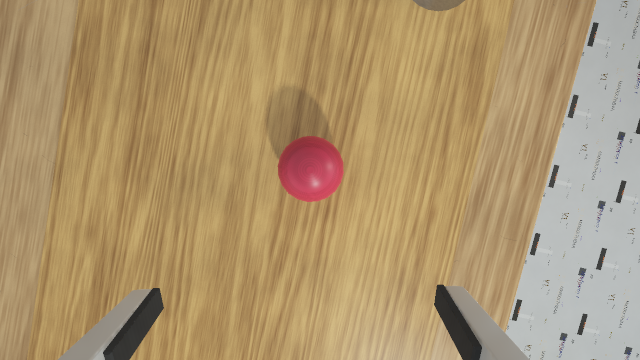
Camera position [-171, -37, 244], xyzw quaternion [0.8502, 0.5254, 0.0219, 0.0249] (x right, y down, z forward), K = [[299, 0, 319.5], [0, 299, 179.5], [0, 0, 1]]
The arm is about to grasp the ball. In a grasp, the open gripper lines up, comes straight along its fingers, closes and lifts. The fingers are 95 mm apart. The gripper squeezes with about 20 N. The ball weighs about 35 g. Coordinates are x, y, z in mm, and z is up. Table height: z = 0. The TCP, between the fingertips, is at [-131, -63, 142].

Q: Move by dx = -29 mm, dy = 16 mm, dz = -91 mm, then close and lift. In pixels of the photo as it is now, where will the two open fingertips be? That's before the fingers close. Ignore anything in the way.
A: [235, 182] and [383, 181]

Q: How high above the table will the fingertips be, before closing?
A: 52 mm

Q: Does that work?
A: No
